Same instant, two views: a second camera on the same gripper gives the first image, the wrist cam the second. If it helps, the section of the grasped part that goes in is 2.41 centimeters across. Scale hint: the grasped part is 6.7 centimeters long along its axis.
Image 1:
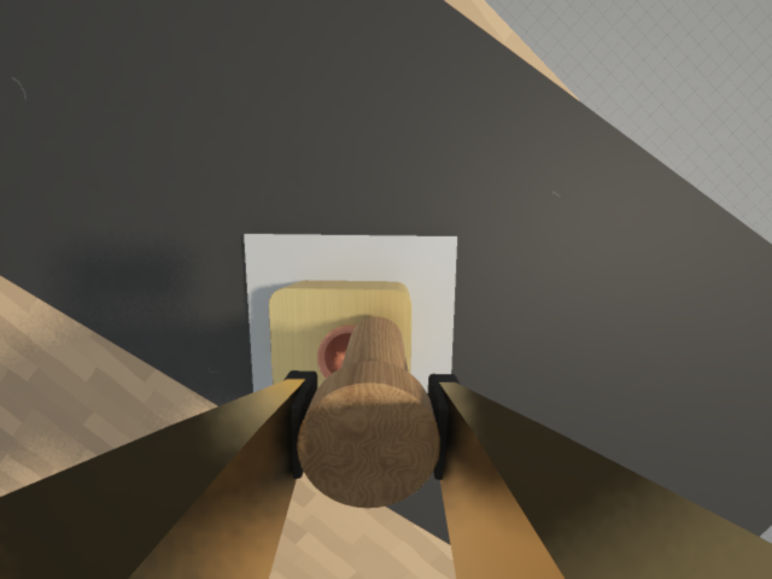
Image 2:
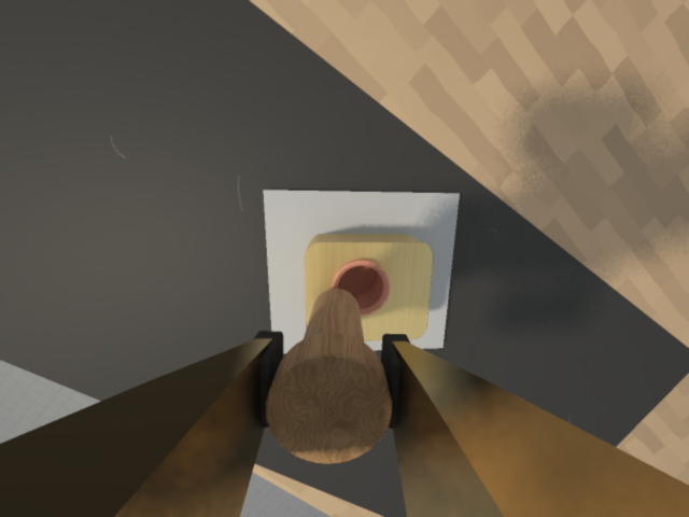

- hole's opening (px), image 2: (361, 289)
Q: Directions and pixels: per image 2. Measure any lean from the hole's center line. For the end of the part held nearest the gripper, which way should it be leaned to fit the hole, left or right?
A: right
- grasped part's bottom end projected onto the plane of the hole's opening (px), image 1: (377, 338)
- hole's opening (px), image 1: (349, 359)
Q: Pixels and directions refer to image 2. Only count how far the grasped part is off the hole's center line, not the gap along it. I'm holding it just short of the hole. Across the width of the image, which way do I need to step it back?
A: To the right.
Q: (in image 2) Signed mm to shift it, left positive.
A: -14.9 mm
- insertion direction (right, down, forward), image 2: [-0.08, -0.22, 0.97]
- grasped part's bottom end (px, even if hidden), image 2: (336, 309)
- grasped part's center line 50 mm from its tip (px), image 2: (332, 370)
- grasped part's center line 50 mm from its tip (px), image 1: (372, 404)
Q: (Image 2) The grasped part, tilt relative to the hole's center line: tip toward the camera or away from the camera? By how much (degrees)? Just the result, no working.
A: away, 3°
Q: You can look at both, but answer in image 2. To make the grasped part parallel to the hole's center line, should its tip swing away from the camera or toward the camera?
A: toward
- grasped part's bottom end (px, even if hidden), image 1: (376, 340)
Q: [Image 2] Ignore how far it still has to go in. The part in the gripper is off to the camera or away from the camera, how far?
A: Away from the camera, 7.8 mm.
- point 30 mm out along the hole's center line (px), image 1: (335, 391)
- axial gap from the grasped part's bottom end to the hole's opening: 1.8 mm
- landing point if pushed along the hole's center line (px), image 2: (336, 308)
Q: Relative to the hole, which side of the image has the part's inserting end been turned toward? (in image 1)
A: Left
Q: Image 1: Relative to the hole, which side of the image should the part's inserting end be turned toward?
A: Right
